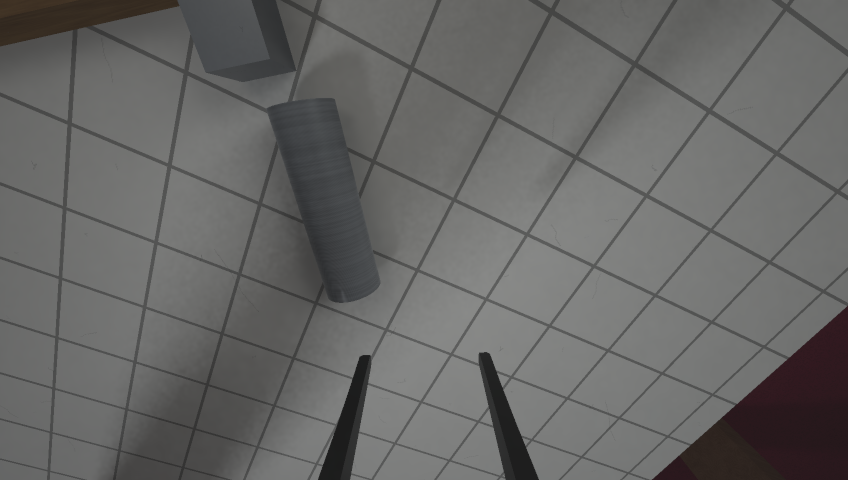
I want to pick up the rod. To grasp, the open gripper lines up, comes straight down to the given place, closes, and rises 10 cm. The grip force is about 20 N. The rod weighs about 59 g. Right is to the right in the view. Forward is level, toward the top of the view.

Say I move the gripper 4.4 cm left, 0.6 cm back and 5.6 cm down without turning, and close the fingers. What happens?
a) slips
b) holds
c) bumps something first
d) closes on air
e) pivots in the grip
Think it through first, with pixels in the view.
Open fingertips: (310, 297) and (384, 295)
Their height above the table: 1.1 cm
Way in: clear.
Between the pads: nothing. They close 0.3 cm to the side of it.
Answer: d
